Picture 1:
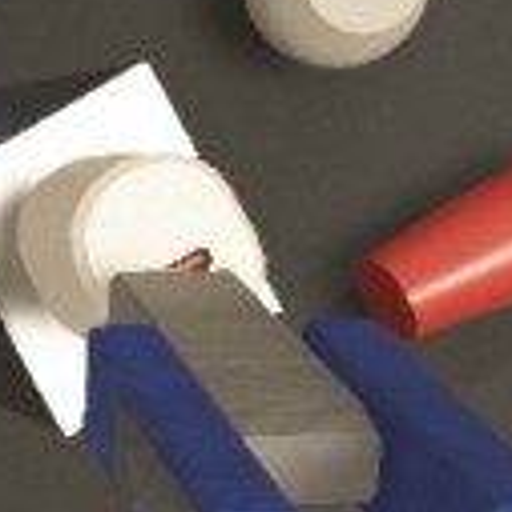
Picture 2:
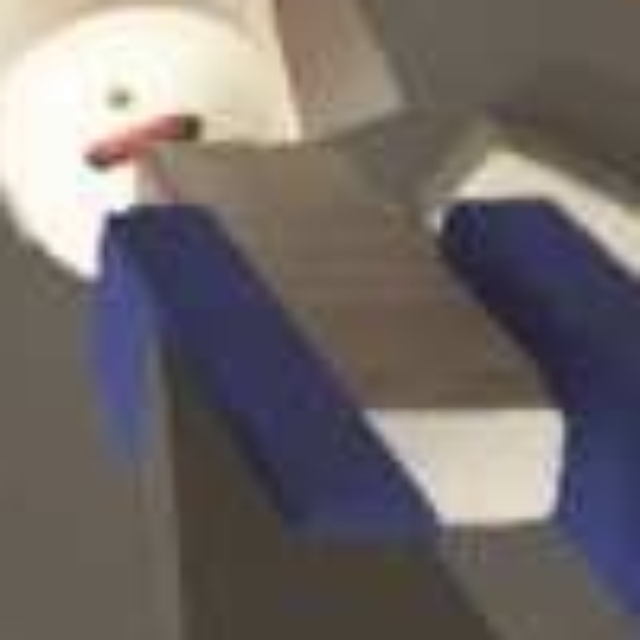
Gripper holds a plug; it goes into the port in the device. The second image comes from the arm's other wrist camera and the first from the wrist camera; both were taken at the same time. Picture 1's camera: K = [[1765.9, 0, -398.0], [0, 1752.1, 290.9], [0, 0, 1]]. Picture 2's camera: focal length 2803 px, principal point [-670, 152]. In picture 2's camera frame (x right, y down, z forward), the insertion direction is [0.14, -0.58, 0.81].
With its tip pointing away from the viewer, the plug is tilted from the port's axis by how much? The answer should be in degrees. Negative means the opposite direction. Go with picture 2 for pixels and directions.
+13.5
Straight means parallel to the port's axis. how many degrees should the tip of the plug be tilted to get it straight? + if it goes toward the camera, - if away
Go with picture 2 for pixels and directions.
+13.5°
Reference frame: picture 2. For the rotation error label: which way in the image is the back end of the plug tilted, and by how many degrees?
Right, 10.5°
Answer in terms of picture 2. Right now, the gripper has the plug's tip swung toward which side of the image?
Left
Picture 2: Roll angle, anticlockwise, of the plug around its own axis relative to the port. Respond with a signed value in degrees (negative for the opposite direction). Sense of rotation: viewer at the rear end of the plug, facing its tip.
-27.6
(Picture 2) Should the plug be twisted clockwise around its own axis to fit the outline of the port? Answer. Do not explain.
No
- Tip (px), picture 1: [153, 278]
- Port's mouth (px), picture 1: [179, 272]
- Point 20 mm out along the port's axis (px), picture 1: [260, 283]
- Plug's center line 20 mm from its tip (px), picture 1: [206, 345]
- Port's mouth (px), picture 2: [142, 142]
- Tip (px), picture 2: [202, 156]
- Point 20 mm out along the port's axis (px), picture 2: [172, 321]
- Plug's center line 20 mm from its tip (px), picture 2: [287, 264]
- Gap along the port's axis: 2 mm
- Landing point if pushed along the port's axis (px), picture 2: [199, 139]
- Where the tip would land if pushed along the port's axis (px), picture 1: [145, 277]
